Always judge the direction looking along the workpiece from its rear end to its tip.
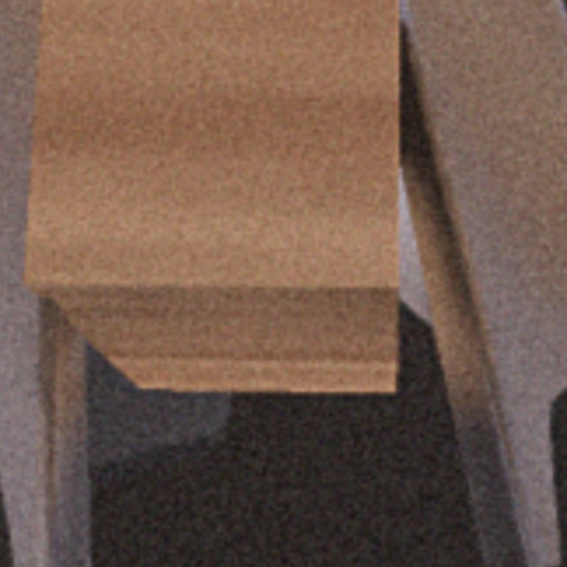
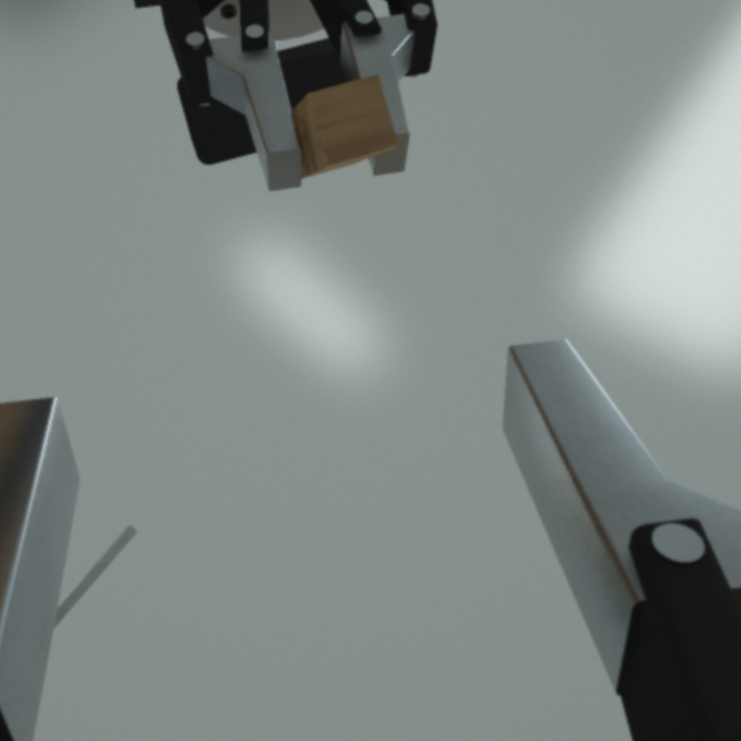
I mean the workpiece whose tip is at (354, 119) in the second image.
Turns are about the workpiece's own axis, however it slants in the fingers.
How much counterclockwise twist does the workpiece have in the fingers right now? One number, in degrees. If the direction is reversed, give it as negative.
-8
